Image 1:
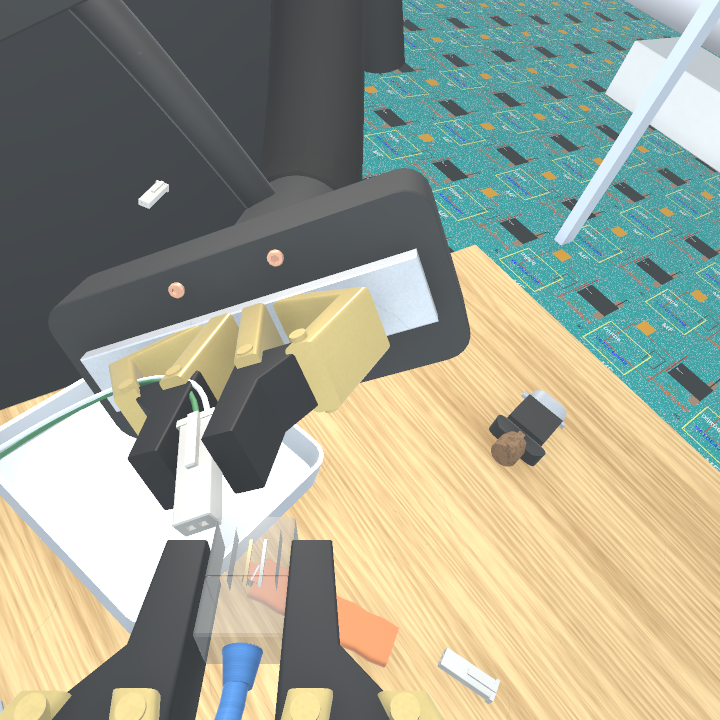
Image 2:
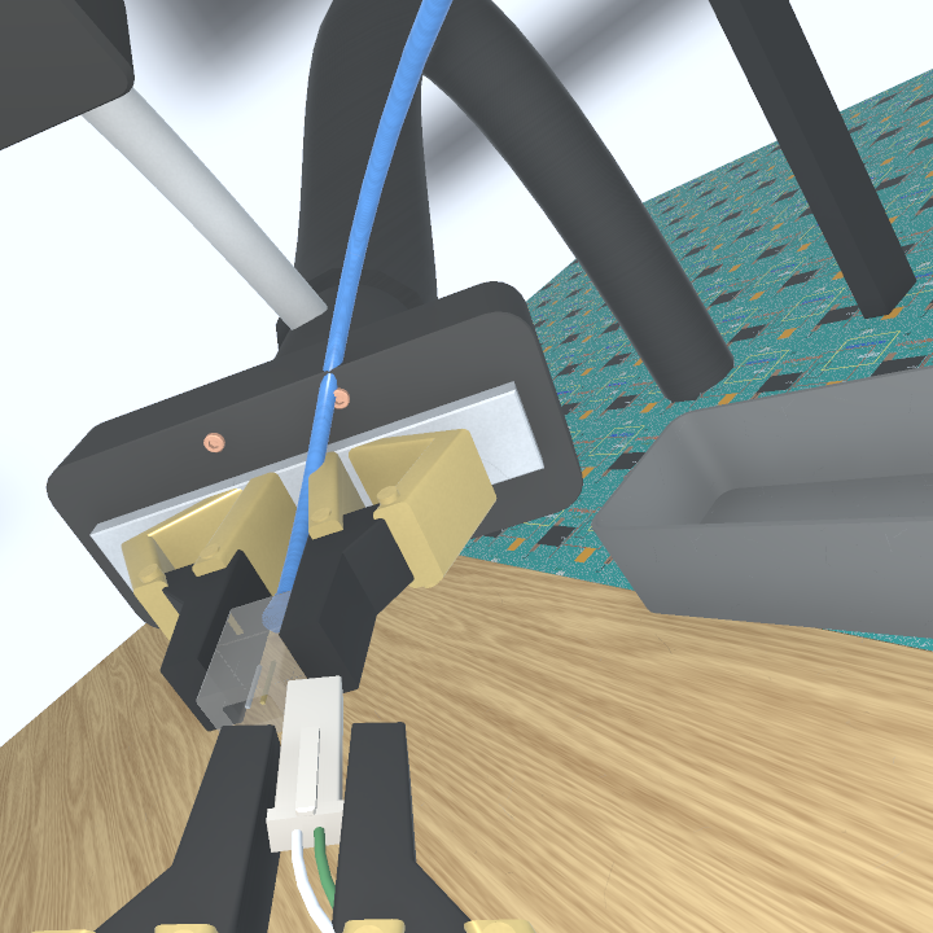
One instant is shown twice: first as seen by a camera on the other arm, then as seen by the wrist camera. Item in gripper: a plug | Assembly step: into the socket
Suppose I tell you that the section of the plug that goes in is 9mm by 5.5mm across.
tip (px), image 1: (197, 525)
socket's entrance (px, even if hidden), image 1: (259, 534)
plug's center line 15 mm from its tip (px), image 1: (199, 467)
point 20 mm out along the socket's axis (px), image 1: (270, 459)
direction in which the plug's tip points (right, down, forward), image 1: [0.15, 0.69, -0.70]
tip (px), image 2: (315, 689)
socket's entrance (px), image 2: (253, 711)
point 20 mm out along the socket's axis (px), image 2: (223, 813)
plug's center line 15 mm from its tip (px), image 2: (312, 755)
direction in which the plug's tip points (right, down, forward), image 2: [-0.14, -0.40, 0.90]
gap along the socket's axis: 0.9 mm
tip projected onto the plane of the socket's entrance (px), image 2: (316, 685)
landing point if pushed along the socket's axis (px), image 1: (196, 529)

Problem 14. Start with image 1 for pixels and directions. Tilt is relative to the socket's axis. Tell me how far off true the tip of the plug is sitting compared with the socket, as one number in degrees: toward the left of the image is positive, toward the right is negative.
-9°

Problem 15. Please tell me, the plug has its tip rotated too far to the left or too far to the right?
Too far to the right.

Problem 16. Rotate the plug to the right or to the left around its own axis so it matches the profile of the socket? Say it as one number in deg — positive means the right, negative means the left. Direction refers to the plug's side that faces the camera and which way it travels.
20

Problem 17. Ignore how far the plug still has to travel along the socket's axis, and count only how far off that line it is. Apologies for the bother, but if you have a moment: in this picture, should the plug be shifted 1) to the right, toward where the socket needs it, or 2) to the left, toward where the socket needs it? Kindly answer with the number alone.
1

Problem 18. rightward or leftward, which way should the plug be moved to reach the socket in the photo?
rightward

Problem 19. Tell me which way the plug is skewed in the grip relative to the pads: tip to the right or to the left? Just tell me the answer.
right

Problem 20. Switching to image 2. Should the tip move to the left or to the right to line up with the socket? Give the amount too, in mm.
9.5 mm left
